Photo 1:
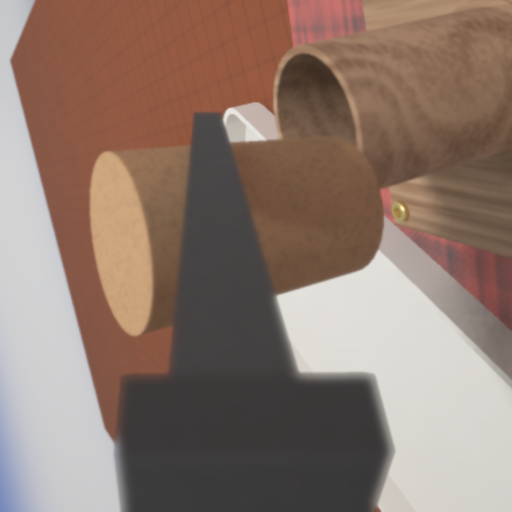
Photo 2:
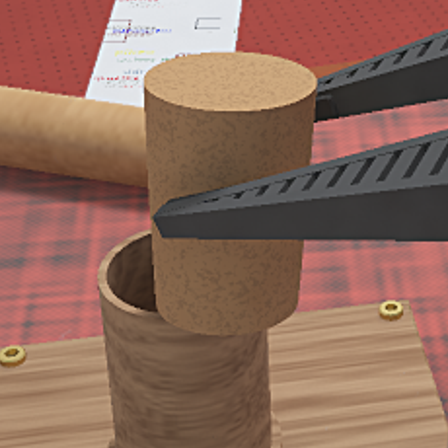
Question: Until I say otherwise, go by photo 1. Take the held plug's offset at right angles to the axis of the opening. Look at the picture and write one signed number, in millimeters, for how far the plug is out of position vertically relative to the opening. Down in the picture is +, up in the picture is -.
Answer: +17 mm
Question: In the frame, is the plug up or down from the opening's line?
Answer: It's down from the line in the frame.
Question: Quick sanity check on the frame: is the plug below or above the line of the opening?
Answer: Below
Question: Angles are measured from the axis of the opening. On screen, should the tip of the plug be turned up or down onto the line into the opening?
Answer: up
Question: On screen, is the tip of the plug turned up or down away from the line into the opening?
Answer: down
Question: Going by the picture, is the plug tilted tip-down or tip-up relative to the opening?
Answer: tip-down
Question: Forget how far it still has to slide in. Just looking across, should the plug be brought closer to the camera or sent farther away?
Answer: farther away
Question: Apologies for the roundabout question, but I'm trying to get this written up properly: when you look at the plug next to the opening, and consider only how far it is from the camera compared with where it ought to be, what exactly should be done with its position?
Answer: Move it farther from the camera
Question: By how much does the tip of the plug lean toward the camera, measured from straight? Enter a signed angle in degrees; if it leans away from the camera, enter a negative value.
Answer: -6°
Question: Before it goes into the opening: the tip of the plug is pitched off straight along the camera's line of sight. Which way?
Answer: Away from the lens
